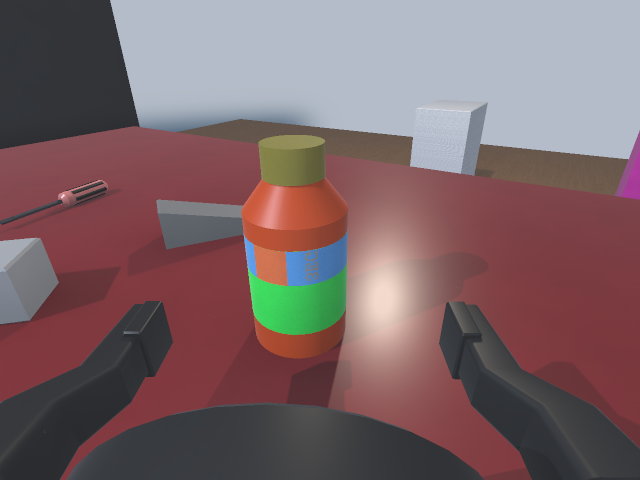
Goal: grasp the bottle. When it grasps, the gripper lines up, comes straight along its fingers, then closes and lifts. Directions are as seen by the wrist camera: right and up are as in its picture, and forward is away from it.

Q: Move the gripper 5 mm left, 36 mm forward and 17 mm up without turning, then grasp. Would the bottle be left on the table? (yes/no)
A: yes

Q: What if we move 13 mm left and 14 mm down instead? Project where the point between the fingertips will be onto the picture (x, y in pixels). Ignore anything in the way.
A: (263, 363)

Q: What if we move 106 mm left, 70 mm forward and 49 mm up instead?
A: (106, 197)
